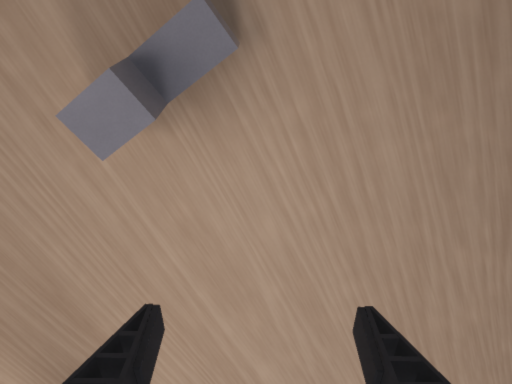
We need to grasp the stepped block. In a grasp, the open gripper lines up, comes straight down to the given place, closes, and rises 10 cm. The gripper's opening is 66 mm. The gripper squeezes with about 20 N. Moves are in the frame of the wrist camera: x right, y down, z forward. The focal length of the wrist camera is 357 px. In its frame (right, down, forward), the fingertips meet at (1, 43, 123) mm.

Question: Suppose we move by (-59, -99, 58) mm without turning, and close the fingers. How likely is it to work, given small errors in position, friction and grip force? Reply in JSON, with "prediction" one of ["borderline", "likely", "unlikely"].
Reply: {"prediction": "borderline"}
